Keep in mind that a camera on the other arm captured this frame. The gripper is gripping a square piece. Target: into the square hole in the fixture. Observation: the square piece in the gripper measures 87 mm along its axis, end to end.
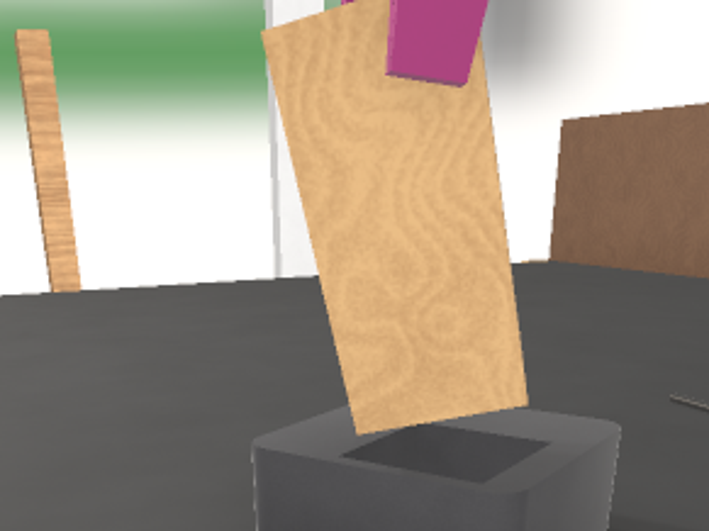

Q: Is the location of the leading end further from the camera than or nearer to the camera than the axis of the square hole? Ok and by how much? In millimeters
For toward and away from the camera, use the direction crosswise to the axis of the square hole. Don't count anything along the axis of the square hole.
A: Unclear from this view: probably between 10.0 mm nearer and 1.0 mm further. I'd look again from closer, or from another side.

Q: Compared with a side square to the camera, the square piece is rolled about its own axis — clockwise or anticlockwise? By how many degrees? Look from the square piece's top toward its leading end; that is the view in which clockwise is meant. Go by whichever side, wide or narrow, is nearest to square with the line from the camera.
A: 6° clockwise

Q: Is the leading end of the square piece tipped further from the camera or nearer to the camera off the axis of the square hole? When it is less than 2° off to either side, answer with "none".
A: Further

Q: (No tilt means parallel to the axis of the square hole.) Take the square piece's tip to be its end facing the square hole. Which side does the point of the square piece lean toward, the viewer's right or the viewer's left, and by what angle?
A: The viewer's right, 12°

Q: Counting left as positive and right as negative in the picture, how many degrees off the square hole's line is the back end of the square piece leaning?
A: 12°

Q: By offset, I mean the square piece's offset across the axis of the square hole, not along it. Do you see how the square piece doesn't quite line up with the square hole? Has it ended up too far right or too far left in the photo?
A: It's ended up too far left.

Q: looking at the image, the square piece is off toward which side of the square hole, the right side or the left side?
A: the left side

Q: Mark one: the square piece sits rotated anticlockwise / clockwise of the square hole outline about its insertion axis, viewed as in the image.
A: anticlockwise

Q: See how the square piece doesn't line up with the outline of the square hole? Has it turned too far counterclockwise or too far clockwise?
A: counterclockwise

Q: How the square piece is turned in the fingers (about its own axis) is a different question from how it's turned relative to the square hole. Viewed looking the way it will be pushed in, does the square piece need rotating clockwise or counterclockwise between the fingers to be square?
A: counterclockwise

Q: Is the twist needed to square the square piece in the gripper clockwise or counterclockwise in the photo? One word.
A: counterclockwise

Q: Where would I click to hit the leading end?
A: x=443, y=390

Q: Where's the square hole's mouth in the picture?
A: x=446, y=449

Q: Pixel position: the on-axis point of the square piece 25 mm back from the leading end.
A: x=426, y=295

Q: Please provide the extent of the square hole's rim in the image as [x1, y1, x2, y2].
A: [337, 421, 552, 484]

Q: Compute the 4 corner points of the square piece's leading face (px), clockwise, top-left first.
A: x=375, y=379, x=522, y=350, x=528, y=404, x=357, y=434

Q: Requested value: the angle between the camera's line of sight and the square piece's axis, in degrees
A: 71

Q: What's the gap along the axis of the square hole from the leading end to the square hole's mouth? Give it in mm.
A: 17.2 mm

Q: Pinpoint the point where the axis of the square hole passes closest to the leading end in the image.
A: x=449, y=386

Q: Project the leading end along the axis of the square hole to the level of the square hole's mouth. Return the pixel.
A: x=440, y=454
